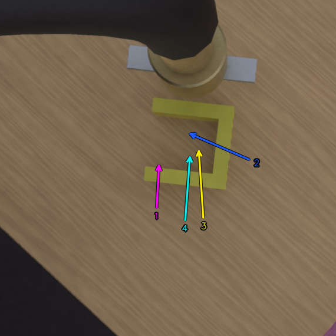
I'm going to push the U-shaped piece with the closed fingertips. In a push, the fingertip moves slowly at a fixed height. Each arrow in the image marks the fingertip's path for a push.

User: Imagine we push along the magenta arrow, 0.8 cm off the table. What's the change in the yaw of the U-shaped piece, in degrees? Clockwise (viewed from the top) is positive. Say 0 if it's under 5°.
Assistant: 12
